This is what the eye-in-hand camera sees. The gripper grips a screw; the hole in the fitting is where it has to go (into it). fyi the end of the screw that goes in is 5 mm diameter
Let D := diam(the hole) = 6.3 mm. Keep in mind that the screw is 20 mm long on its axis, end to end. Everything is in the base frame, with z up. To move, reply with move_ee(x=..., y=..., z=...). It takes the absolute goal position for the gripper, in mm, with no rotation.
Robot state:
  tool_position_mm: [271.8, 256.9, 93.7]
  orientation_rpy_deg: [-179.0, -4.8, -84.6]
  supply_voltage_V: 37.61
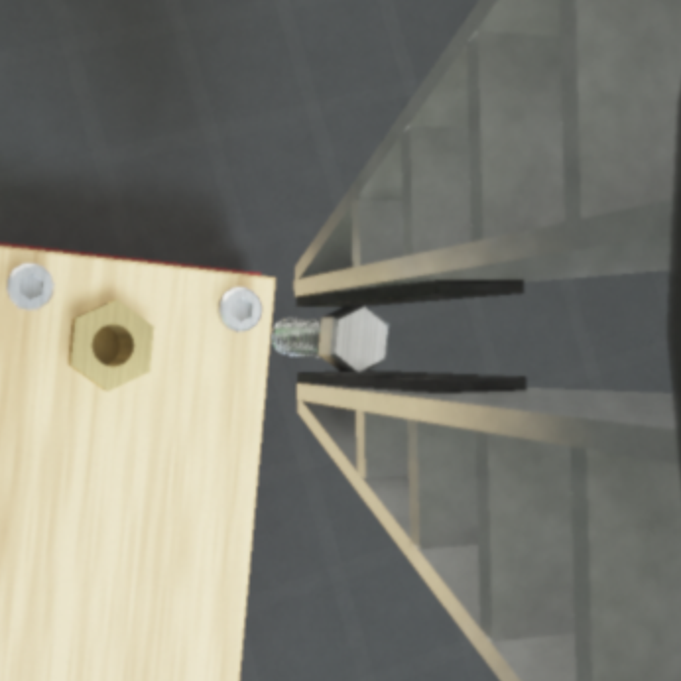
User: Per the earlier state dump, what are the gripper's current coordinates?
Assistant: [271.8, 256.9, 93.7]
